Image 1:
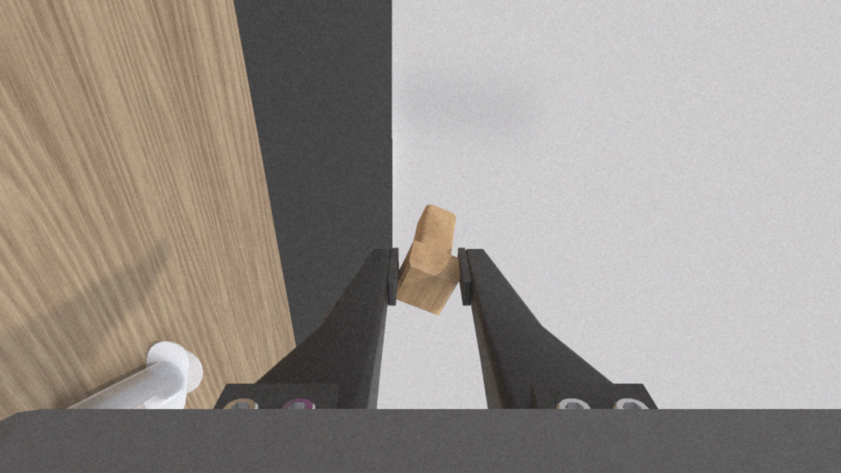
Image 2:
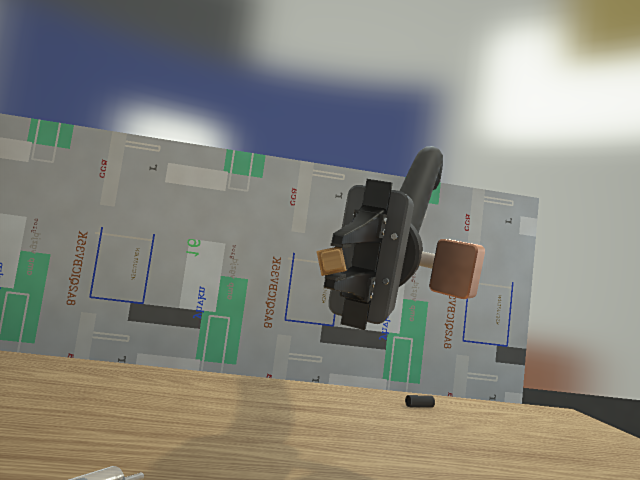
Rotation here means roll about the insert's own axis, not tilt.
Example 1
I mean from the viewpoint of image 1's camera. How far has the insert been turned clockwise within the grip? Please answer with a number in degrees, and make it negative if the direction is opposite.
+22

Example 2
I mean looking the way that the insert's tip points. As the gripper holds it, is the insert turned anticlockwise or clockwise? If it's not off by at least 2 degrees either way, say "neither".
clockwise

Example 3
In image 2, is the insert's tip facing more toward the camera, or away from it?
toward

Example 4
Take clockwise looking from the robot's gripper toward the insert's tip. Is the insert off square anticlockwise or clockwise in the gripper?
clockwise

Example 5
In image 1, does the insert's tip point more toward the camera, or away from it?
away
